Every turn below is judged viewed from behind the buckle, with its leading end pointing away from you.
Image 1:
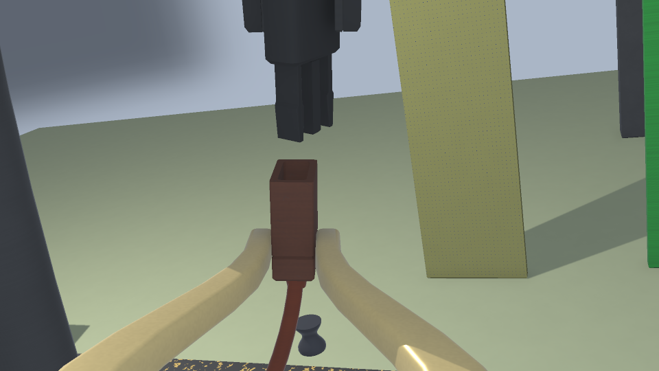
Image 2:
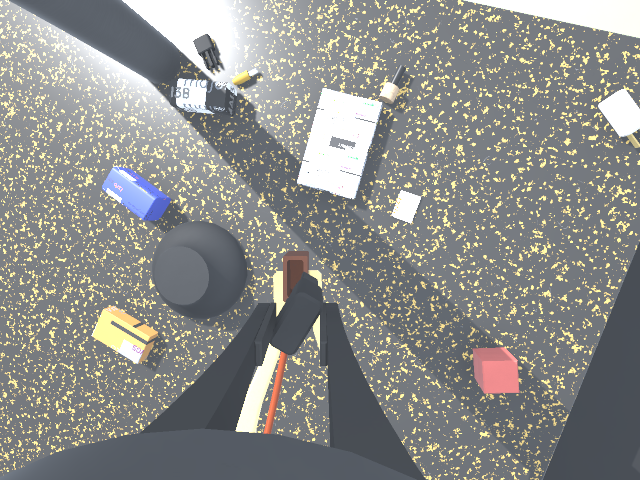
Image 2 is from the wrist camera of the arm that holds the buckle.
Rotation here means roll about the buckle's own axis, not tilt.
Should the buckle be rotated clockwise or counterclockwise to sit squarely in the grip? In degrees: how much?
Counterclockwise, 31°
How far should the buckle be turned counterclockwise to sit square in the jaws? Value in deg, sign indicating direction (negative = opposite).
31
